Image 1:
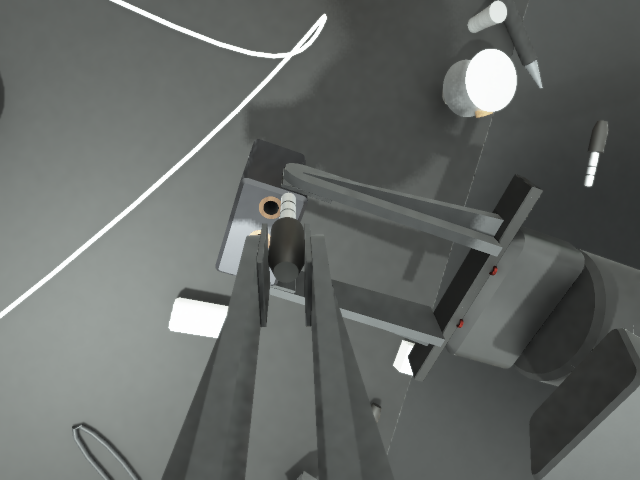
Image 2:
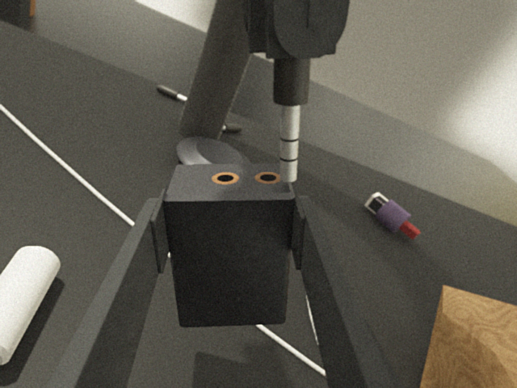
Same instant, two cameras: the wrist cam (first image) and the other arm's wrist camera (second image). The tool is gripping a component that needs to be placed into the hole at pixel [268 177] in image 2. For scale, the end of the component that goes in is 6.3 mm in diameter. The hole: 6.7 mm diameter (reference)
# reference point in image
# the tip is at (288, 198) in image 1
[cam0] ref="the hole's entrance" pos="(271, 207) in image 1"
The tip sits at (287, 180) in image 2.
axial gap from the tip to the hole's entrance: 1.6 mm
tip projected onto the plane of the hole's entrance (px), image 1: (288, 197)
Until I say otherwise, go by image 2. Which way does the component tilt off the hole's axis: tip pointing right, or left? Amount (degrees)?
1° right
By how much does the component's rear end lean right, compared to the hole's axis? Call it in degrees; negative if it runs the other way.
-1
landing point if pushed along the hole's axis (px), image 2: (287, 184)
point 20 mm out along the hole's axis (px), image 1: (268, 228)
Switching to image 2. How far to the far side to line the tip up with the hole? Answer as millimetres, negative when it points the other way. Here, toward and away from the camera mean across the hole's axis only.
+4.7
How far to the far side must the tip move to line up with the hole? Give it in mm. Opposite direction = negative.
+4.7
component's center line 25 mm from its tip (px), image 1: (287, 225)
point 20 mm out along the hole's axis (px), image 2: (269, 128)
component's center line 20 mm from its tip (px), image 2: (289, 129)
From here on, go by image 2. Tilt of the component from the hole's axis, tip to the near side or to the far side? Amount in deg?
1° to the far side
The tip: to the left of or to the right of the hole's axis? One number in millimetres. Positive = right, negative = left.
+7.7
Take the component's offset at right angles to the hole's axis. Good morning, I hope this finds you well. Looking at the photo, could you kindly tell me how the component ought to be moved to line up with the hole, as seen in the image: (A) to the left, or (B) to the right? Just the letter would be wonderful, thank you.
A
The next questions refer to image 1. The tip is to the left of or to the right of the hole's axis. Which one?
right
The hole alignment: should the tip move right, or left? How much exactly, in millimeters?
7.1 mm left
